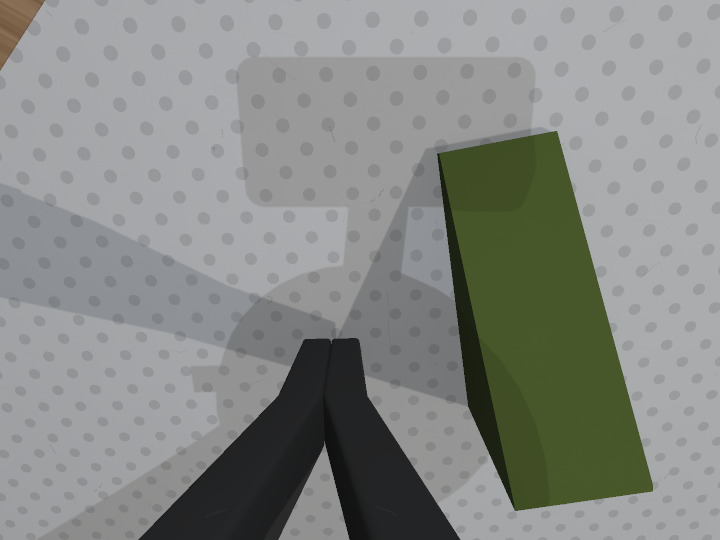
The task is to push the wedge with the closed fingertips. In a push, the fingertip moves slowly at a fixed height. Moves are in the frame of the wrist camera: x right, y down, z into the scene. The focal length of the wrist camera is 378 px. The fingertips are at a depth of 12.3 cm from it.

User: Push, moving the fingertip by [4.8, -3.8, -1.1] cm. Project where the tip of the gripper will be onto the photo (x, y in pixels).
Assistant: [490, 242]

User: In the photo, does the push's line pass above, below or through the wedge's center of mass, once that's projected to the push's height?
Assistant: Above it

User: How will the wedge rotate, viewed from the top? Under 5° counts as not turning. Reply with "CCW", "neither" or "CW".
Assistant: CW

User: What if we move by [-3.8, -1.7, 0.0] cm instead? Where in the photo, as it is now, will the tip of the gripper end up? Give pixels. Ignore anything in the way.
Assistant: [216, 309]

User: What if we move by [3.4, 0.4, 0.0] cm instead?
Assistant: [436, 373]

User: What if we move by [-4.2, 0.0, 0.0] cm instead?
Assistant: [204, 361]

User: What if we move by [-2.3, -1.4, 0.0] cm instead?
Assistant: [261, 319]

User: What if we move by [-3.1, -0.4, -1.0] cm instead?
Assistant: [226, 356]
